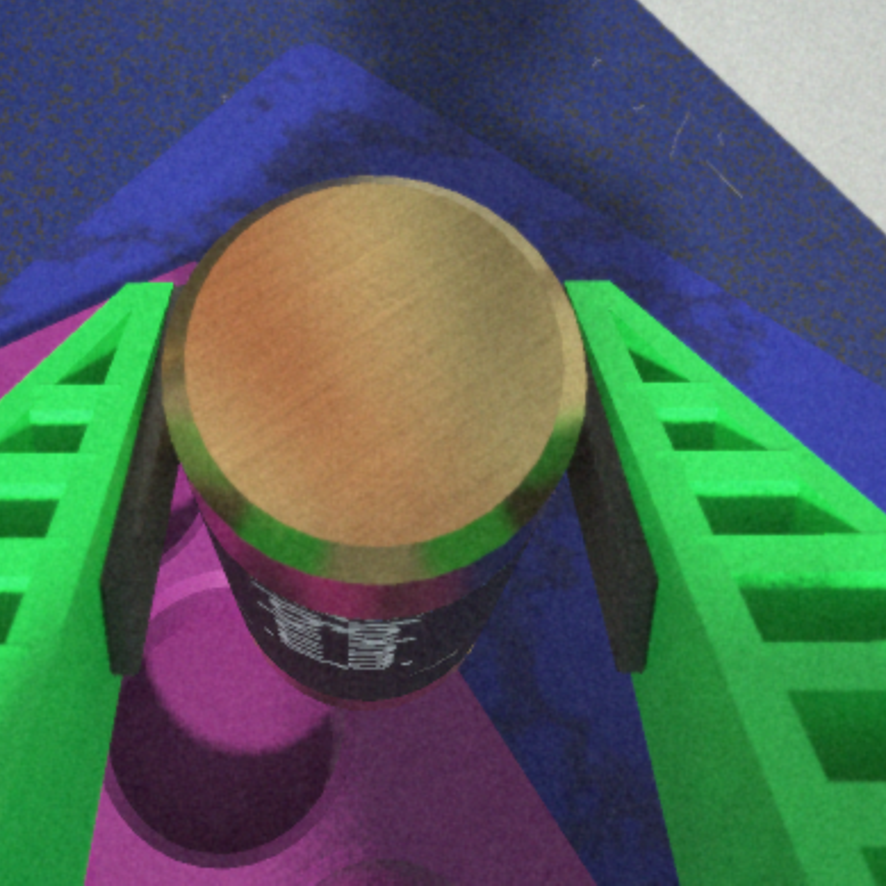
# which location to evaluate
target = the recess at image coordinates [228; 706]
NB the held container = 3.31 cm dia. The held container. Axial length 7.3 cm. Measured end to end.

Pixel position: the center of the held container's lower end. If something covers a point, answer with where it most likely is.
[364, 567]
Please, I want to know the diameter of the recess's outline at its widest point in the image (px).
270 px
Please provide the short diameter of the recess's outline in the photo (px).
238 px
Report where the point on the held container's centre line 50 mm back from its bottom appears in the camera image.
[369, 442]
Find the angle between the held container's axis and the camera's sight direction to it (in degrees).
12°
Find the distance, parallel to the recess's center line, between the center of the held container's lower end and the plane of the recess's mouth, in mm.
Unclear when looking along the axis: about 41 to 62 mm. A look from the side would help.
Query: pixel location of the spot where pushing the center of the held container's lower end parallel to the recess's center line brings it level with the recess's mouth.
[324, 667]
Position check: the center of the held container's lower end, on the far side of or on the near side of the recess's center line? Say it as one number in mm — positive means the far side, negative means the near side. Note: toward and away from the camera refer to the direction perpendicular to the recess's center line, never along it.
10
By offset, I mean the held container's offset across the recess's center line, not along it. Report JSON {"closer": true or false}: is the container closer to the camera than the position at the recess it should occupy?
{"closer": false}
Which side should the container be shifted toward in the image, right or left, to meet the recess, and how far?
Left, 13 mm
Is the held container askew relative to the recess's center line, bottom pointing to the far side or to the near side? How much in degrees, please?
Far side, 9°
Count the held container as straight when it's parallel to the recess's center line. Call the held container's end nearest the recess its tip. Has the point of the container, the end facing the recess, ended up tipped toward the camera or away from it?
Away from it
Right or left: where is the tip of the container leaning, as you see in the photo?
right
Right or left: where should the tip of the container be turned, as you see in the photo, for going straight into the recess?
left
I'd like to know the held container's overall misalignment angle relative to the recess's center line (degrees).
11°
